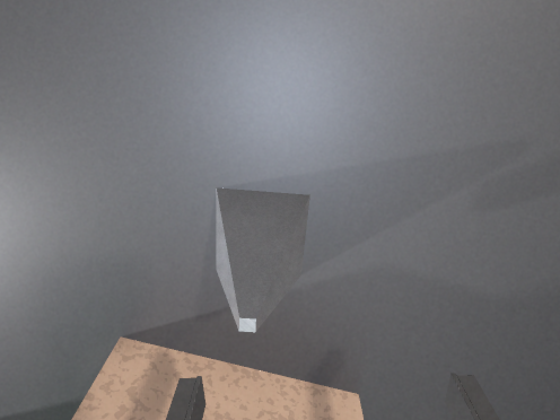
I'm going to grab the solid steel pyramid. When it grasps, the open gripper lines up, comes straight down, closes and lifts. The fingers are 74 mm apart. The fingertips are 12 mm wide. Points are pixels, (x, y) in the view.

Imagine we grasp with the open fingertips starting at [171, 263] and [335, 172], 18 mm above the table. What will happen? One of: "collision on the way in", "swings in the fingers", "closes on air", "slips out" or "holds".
slips out
